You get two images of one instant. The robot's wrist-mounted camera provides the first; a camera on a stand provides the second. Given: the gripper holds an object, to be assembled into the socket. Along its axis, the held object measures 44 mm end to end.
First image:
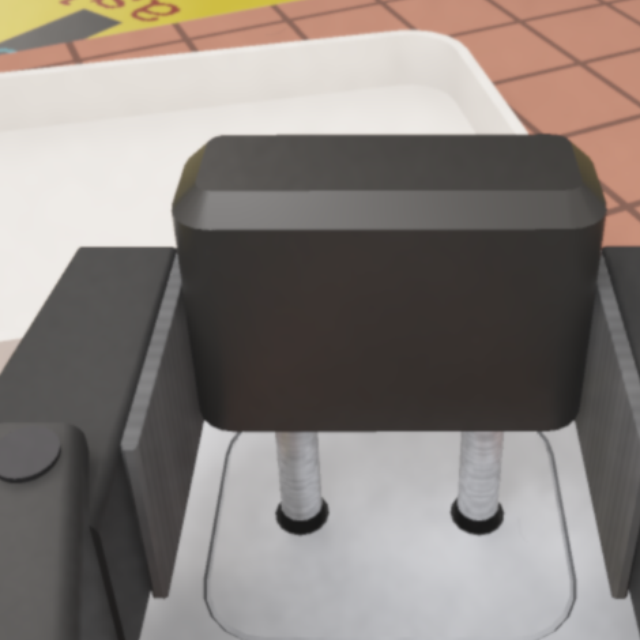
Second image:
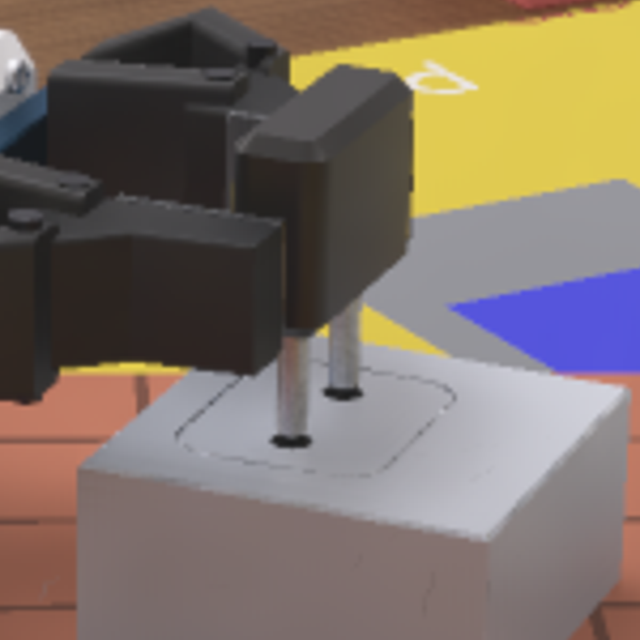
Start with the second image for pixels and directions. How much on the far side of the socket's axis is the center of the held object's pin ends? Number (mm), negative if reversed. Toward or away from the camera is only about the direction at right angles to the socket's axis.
0

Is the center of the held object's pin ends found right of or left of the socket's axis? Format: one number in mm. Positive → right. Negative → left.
0
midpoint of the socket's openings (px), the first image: [389, 512]
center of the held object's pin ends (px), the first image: [389, 506]
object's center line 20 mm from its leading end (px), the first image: [389, 370]
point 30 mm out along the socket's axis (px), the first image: [389, 298]
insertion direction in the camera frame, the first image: [0.00, 0.84, 0.54]
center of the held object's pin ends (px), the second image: [317, 409]
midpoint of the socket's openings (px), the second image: [317, 416]
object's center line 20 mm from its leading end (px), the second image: [321, 271]
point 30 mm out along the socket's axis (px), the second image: [322, 208]
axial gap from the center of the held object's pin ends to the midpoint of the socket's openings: 1 mm
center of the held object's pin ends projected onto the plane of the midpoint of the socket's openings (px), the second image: [317, 416]
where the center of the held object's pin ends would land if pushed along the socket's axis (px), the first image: [389, 512]

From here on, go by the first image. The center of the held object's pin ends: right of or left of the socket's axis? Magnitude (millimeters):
0 mm
